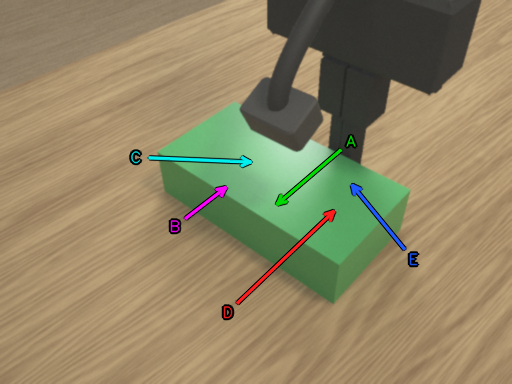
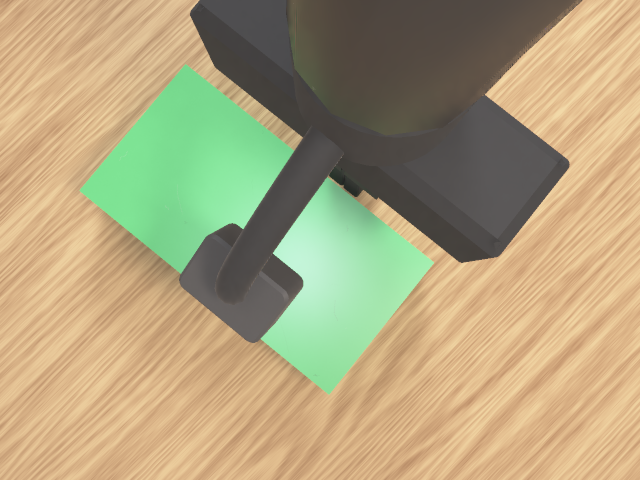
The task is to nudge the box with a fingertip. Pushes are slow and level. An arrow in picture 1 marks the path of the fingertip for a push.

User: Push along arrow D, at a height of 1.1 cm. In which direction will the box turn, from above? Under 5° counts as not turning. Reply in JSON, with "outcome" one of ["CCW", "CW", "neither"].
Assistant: {"outcome": "CCW"}
